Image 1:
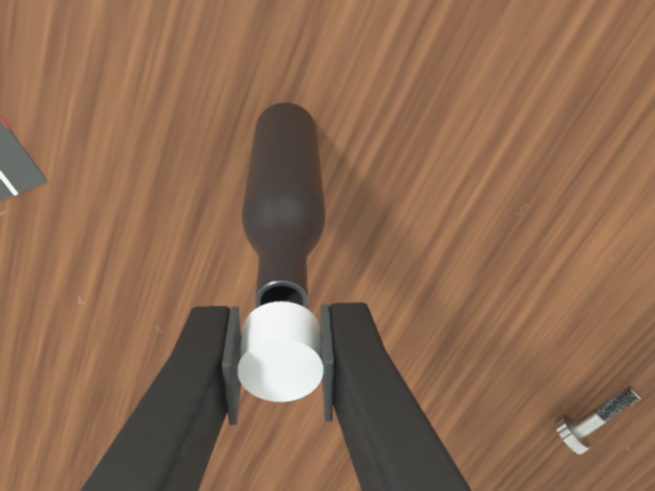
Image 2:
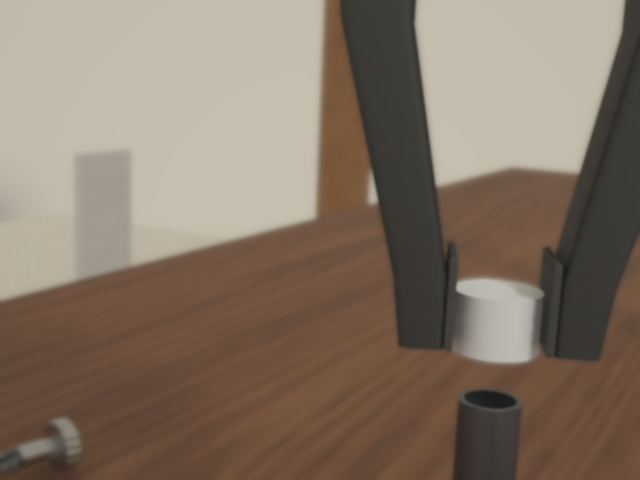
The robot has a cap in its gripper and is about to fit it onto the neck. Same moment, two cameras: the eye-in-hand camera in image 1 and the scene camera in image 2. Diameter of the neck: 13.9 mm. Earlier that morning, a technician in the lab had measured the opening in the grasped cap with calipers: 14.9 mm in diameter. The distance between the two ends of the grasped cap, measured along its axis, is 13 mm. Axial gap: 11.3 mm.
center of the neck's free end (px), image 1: (281, 303)
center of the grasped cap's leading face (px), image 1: (281, 332)
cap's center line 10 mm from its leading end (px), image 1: (280, 361)
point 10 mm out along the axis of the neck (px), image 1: (281, 328)
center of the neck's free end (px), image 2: (490, 399)
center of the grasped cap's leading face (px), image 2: (493, 349)
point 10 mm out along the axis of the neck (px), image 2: (493, 355)
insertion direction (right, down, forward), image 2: [-0.04, 0.98, 0.19]
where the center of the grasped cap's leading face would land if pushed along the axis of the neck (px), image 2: (489, 399)
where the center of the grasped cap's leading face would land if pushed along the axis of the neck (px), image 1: (282, 303)
